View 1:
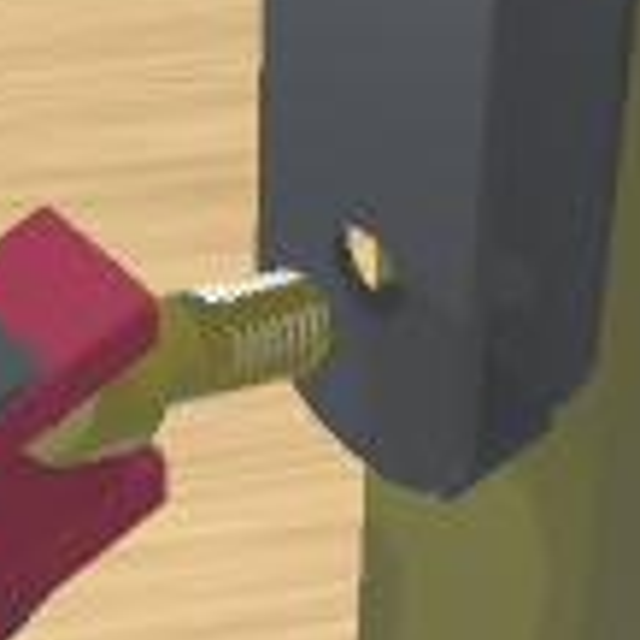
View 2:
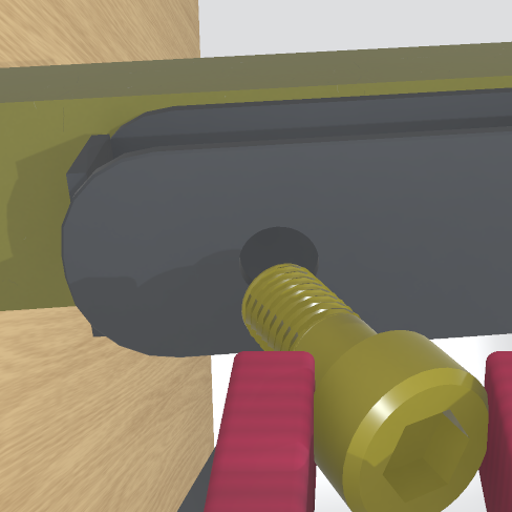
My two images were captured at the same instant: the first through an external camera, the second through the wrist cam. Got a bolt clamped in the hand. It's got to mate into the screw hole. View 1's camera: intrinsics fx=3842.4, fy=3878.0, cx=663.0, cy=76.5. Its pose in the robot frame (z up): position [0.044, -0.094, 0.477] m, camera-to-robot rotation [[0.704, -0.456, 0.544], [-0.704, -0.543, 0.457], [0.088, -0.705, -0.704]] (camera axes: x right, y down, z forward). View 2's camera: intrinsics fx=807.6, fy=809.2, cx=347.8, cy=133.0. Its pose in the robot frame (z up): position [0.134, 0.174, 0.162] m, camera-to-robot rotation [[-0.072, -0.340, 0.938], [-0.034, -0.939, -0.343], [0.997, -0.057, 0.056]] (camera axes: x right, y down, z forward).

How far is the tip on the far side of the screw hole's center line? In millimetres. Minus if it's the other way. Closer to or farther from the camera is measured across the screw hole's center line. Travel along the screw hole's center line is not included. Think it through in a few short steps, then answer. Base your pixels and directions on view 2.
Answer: View 2: tip at (278, 300), screw hole at (279, 262)
View 1: tip at (294, 322), screw hole at (368, 274)
Let g be the gap along the axis, d the offset away from view 2's camera, and s the offset to the right in view 2
s ≈ 0.0 mm
In view 2 it looks 5.3 mm out along the axis: 0.48 g + 0.88 d = 5.3
In view 1 it looks 9.6 mm out along the axis: 0.89 g - 0.22 d - 0.41 s = 9.6
Solving: g = 10.8 mm, d = 0.1 mm
Answer: 0.1

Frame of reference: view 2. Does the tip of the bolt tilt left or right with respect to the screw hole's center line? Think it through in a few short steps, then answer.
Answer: Tip at (278, 300)
30 mm back along its center line: (390, 417)
If it were straight, that would be at (276, 451)
The difference has a component of 115.0 px right
At about 9.21 px/mm, that's 115.0 / 9.21 = 12.5 mm
Its rear end leans asin(12.5 / 30) = 25° that way, so its tip points left
Answer: left

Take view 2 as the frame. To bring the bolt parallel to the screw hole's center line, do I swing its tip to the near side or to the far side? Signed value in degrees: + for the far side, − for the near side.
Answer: -4
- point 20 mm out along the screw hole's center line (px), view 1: (231, 364)
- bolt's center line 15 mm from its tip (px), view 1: (196, 344)
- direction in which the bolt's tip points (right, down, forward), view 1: [0.62, -0.10, 0.78]
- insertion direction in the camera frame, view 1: [0.70, -0.46, 0.54]
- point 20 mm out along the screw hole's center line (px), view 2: (277, 337)
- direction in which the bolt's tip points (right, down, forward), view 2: [-0.48, -0.26, 0.84]
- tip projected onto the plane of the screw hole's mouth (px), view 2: (279, 262)
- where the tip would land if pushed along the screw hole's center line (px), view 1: (368, 274)
